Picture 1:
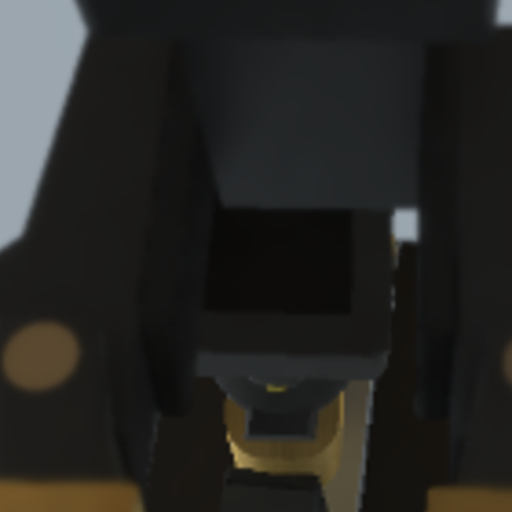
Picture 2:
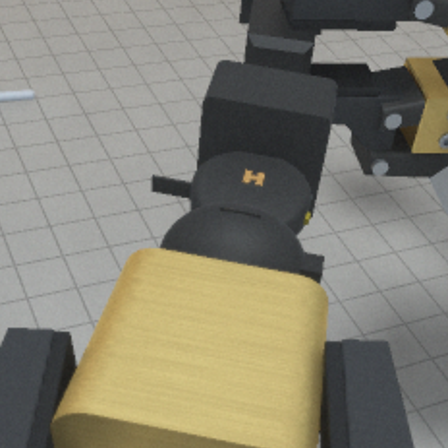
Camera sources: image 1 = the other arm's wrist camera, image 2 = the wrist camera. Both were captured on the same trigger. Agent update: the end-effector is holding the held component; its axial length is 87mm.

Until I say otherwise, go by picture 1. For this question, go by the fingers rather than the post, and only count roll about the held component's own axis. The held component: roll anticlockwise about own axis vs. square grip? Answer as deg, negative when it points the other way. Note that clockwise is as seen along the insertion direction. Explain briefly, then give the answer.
Across its leading end, its midline runs from (153, 229) to (393, 236)
Square in the fingers, that would run from (155, 220) to (393, 246)
So it's rolled about 5° clockwise
Final answer: -5
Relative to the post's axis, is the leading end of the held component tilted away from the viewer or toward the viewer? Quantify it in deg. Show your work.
Leading end at (274, 233)
50 mm back along its center line: (286, 324)
If it were straight, that would be at (298, 353)
The difference has a component of 30.1 px away from the viewer
At about 7.67 px/mm, that's 30.1 / 7.67 = 3.9 mm
Its tail end leans asin(3.9 / 50) = 4° that way, so its leading end points toward the viewer
Final answer: Toward, 4°
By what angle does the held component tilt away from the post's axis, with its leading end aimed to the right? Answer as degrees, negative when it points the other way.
1
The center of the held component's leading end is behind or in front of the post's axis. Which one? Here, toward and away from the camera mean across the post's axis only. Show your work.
Picture 1: leading end at (274, 233), post at (324, 127)
Picture 2: leading end at (270, 122), post at (275, 72)
Let g be the gap along the axis, d the offset away from picture 1's camera, and s the offset to the right in picture 1
s ≈ -6.0 mm
In picture 1 it looks 10.1 mm out along the axis: 0.37 g - 0.93 d - 0.05 s = 10.1
In picture 2 it looks 9.8 mm out along the axis: 0.51 g - 0.18 d + 0.84 s = 9.8
Solving: g = 29.5 mm, d = 1.2 mm
Final answer: Behind
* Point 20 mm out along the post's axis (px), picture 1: (331, 204)
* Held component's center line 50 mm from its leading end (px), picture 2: (228, 282)
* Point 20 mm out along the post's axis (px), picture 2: (270, 120)
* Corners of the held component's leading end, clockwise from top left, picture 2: (217, 57), (339, 79), (318, 181), (207, 160)
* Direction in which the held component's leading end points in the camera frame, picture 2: [0.16, -0.67, 0.72]
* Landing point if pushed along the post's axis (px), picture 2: (278, 49)
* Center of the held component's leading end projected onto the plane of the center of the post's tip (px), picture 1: (252, 124)
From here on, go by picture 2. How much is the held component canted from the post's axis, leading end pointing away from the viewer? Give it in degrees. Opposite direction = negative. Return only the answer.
2
